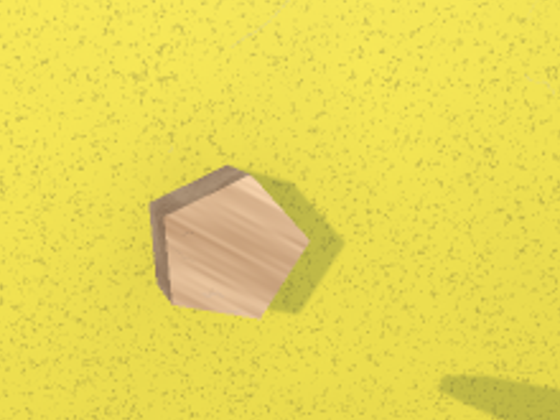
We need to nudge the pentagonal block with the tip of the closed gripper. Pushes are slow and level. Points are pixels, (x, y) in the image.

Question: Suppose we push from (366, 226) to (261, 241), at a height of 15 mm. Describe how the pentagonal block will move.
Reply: It slides along with almost no turn.
